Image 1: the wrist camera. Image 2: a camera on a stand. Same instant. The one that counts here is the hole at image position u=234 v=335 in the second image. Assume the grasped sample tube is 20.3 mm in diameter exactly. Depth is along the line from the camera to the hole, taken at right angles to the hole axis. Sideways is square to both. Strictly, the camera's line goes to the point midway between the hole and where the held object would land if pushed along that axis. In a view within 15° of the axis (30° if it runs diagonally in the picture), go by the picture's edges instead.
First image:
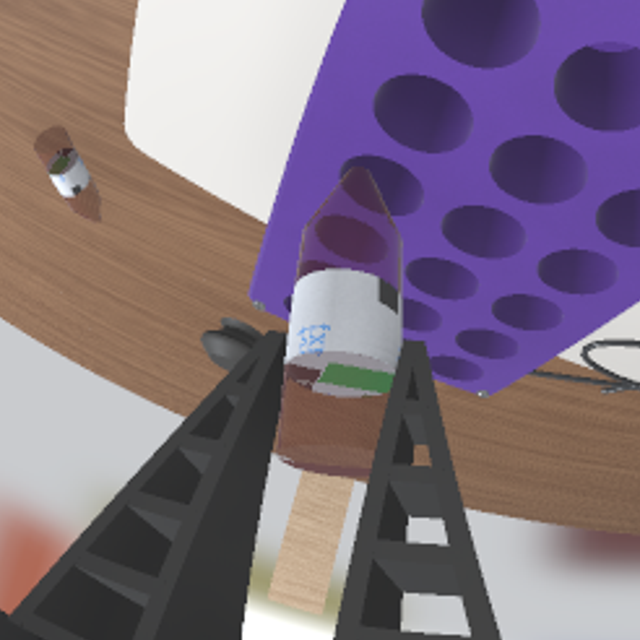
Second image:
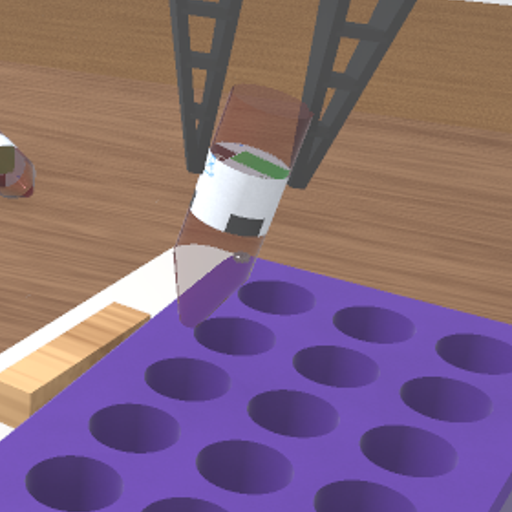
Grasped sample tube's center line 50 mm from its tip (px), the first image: (342, 389)
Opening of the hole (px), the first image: (422, 115)
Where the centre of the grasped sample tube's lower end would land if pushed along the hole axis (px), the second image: (185, 352)
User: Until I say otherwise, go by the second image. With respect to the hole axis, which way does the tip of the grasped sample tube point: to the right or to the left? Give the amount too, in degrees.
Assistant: Left, 13.4°
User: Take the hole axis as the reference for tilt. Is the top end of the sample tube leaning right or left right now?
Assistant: Right
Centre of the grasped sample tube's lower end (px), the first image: (359, 174)
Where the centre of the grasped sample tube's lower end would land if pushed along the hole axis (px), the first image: (371, 146)
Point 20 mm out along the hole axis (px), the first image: (396, 185)
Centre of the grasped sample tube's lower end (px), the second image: (188, 322)
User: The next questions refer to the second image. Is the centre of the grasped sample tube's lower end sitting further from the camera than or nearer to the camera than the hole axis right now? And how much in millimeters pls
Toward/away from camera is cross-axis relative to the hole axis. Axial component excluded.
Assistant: Nearer, 12 mm
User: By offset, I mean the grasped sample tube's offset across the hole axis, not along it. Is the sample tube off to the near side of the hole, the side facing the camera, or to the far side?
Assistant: near
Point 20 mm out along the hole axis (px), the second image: (242, 269)
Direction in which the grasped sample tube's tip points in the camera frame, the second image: [-0.23, 0.84, 0.48]
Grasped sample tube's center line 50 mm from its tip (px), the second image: (253, 150)
